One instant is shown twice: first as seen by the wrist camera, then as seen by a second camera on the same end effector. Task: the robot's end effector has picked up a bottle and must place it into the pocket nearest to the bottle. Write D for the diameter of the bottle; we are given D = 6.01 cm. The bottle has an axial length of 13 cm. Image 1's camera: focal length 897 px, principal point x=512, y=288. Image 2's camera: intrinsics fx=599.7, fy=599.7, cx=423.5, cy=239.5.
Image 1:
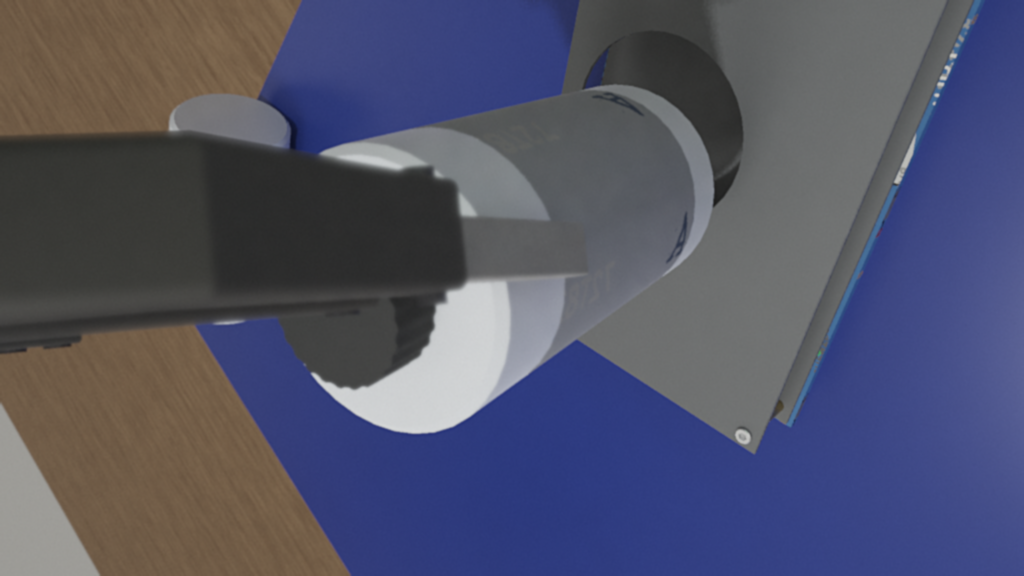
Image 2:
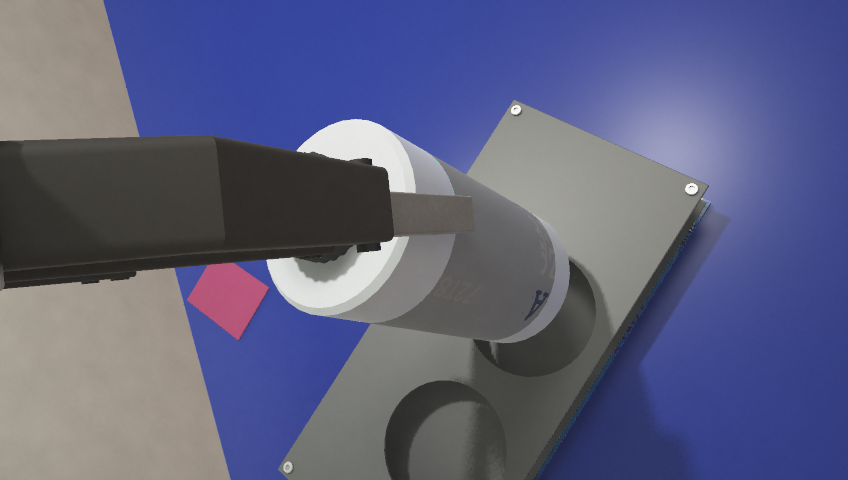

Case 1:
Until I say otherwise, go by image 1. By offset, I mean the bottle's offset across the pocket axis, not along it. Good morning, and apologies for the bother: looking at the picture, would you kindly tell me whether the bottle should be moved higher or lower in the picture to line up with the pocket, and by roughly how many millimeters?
Higher, by 11.5 mm
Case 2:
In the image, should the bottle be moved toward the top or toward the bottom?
Top
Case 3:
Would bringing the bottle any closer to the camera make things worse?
Yes
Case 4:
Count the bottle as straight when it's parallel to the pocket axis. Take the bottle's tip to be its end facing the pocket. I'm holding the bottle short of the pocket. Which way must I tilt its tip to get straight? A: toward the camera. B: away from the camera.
A
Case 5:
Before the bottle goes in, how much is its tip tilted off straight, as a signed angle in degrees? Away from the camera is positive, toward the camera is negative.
+12°
